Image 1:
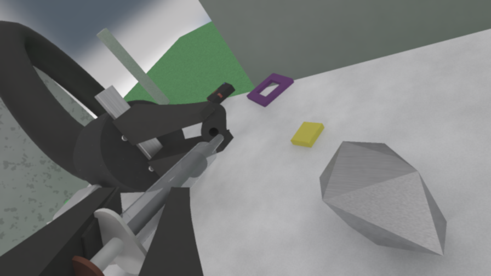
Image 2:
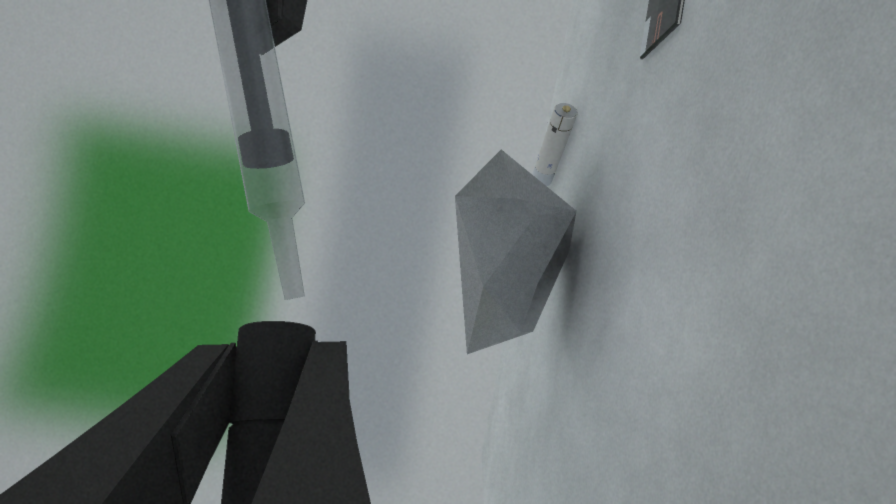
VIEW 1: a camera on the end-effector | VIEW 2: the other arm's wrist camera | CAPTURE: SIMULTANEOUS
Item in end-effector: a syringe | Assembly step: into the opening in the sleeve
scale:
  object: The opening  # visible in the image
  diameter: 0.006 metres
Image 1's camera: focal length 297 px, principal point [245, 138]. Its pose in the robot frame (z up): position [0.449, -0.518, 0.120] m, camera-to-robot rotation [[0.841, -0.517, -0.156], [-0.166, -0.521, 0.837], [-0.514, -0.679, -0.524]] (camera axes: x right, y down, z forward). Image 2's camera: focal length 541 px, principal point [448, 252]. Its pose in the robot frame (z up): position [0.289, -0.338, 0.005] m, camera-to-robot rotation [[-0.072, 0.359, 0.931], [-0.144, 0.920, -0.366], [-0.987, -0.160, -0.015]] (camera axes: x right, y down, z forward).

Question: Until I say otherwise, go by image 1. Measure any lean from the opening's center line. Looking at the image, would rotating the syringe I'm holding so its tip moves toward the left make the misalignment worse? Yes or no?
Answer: No
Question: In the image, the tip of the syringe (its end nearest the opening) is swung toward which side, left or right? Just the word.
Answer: right
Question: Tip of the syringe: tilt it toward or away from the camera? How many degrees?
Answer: Away, 2°
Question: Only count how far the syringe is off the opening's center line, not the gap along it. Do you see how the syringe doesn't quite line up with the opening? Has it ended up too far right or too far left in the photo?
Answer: It's ended up too far right.
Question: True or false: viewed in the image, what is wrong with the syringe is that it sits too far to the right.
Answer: True
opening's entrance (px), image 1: [213, 132]
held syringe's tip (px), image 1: [220, 137]
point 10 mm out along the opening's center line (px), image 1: [213, 138]
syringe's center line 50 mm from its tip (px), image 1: [179, 179]
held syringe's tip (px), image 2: [294, 298]
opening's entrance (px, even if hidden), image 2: [277, 329]
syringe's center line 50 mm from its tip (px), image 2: [254, 86]
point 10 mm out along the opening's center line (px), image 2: [281, 285]
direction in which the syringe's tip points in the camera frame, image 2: [0.20, 0.98, -0.04]
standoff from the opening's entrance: 7.8 mm
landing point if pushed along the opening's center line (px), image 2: [292, 332]
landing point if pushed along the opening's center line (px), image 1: [220, 132]
